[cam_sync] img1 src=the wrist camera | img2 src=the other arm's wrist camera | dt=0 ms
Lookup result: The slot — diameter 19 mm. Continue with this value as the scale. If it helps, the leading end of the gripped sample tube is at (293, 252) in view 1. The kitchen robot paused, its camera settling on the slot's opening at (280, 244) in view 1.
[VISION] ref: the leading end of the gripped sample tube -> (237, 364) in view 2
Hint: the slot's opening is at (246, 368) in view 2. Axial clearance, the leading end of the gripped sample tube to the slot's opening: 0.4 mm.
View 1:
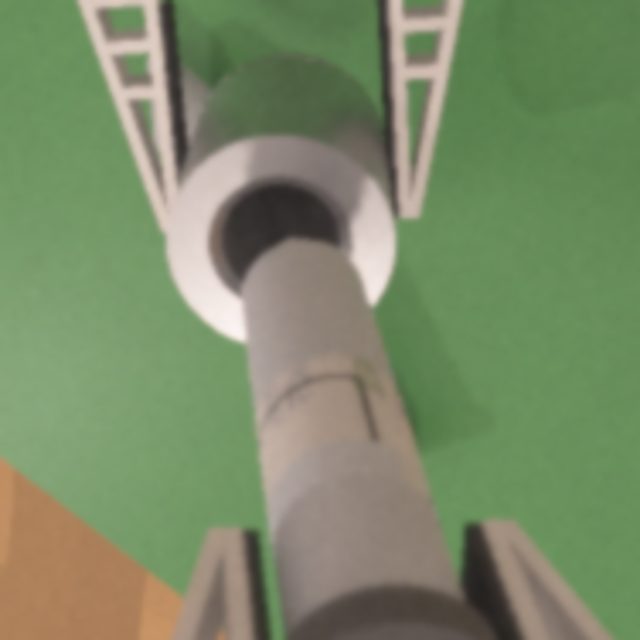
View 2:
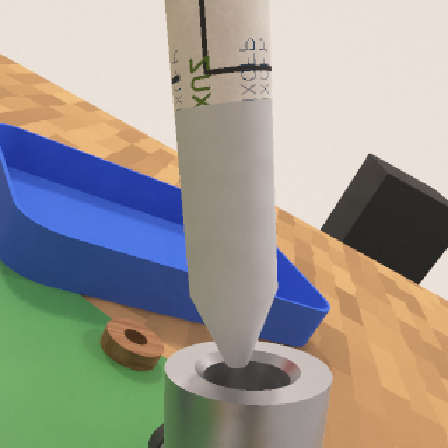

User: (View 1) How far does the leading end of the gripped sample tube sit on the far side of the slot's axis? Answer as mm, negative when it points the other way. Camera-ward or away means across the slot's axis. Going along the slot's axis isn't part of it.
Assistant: 0.9
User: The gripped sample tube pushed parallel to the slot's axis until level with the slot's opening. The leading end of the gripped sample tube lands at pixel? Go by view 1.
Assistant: (293, 251)
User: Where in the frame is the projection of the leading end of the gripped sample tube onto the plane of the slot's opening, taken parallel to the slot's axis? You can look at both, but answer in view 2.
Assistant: (237, 366)
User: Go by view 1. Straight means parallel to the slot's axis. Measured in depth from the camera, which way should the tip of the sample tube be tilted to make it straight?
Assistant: Away from the camera
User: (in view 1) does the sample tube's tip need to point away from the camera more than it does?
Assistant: yes
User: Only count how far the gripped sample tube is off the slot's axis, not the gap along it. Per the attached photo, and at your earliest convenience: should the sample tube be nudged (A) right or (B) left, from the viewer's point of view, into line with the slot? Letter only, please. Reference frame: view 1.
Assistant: B
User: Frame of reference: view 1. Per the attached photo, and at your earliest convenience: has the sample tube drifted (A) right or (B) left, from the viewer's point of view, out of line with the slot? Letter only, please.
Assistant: A
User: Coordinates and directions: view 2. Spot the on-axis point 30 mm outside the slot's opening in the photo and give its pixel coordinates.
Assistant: (257, 227)
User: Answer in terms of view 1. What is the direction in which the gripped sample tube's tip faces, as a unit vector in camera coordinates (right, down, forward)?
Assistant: [-0.05, -0.42, 0.90]
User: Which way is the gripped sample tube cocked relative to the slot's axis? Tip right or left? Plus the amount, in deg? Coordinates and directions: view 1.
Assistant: 7 degrees left
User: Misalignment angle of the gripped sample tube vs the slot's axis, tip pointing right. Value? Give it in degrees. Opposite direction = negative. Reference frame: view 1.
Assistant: -7
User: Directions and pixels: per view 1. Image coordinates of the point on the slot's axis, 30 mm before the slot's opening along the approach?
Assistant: (273, 325)
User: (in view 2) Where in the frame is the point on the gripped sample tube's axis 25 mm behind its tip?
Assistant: (230, 249)
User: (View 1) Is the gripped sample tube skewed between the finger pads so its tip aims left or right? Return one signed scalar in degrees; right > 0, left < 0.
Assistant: 0
